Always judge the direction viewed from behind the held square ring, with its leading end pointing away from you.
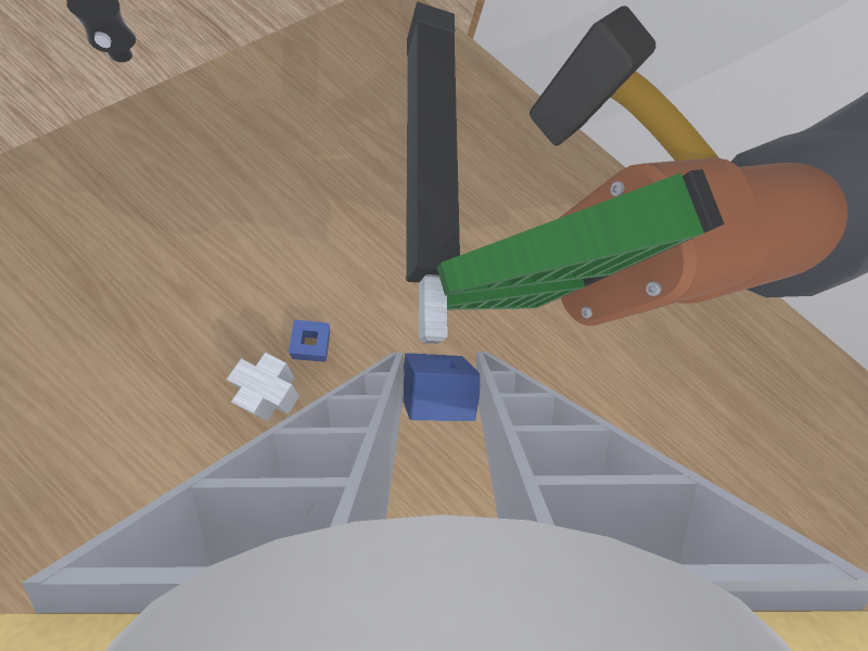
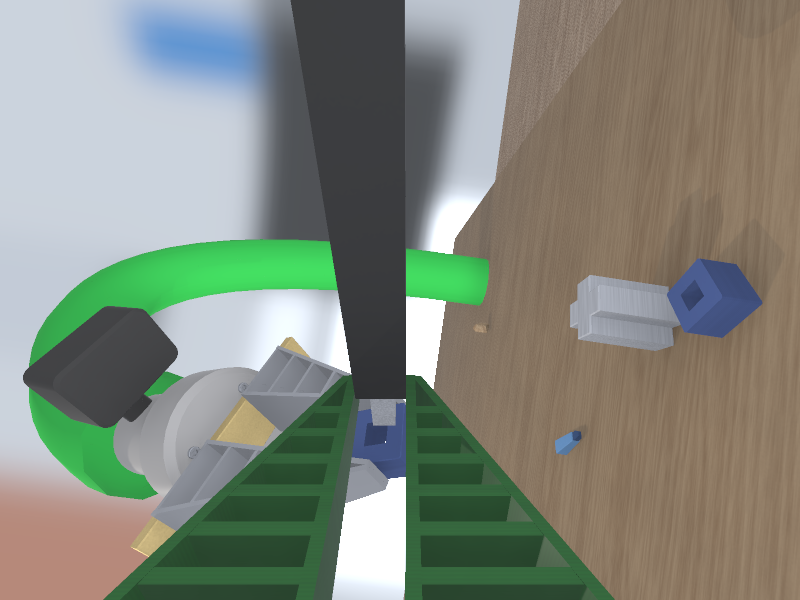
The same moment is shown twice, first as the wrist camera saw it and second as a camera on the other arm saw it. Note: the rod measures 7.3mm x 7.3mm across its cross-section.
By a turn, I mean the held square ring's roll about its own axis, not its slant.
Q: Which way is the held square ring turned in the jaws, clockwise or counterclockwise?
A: clockwise

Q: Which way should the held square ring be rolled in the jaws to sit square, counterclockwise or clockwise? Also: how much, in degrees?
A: counterclockwise, 14°

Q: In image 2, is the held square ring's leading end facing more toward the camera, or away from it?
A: toward
